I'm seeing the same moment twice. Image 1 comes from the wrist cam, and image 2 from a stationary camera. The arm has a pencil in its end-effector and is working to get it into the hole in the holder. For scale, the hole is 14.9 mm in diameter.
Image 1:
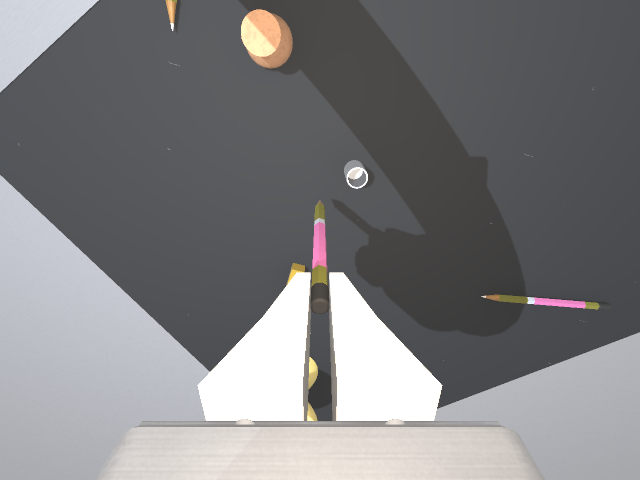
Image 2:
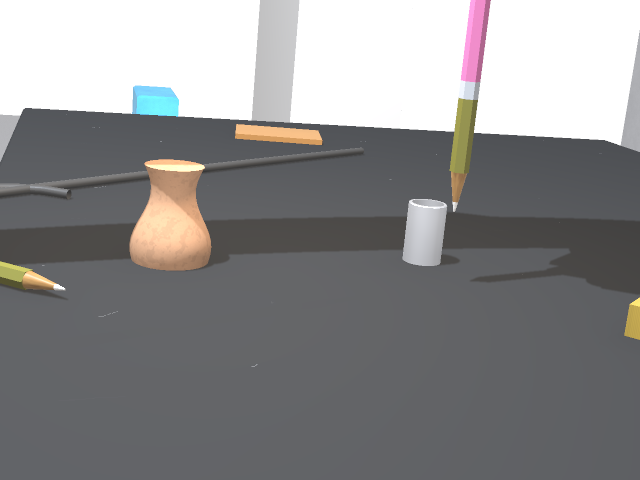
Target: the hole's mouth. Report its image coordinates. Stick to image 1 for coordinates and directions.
(357, 178)

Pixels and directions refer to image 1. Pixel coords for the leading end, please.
(319, 200)

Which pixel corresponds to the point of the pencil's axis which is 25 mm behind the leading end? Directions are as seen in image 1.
(319, 211)

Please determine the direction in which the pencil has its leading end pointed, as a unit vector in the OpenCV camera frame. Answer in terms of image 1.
[0.00, -0.43, 0.90]

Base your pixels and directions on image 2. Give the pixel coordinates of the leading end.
(454, 211)

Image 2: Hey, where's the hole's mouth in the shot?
(428, 202)

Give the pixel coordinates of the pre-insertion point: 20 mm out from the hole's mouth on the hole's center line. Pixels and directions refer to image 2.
(433, 160)

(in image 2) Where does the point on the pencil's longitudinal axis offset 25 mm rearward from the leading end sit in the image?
(461, 153)

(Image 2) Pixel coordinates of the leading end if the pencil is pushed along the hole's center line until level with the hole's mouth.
(452, 221)

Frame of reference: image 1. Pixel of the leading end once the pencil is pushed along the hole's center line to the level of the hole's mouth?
(319, 199)

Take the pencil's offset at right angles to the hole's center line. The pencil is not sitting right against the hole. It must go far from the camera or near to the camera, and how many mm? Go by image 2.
Far from the camera, by 33 mm.

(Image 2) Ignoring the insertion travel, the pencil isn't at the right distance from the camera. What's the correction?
Move it farther from the camera.

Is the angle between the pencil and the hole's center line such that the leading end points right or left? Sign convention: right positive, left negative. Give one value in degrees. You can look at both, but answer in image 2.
0
